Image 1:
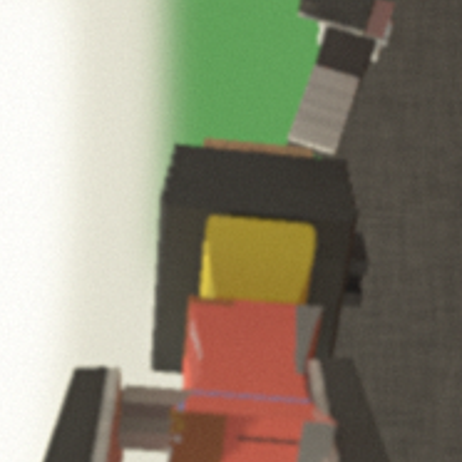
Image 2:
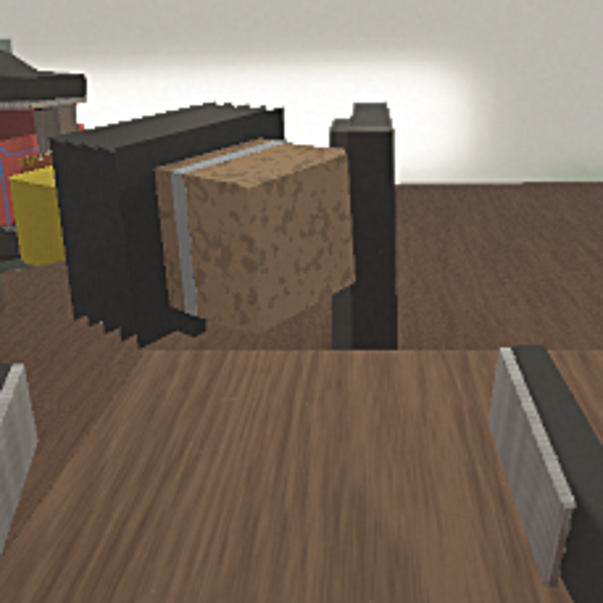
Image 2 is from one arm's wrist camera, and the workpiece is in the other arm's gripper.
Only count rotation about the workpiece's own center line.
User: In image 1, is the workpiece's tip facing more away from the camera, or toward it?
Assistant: away
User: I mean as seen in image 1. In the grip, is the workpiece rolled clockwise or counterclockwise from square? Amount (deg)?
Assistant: clockwise, 5 degrees
